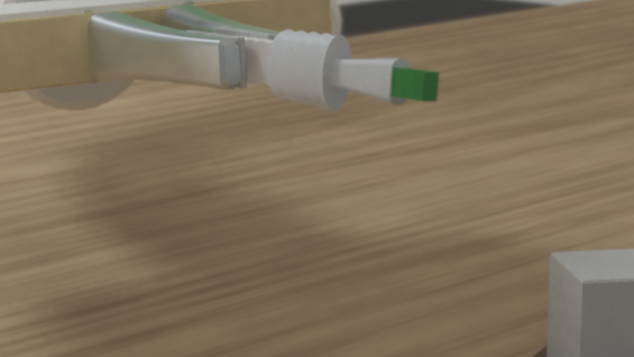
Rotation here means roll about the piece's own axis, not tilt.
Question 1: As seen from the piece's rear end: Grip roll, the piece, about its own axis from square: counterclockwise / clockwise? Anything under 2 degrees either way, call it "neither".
counterclockwise
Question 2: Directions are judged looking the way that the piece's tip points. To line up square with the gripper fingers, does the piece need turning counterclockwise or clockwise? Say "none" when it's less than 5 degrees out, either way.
clockwise
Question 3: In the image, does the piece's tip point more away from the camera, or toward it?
toward
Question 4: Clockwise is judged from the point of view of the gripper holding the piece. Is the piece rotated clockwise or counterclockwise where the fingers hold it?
counterclockwise
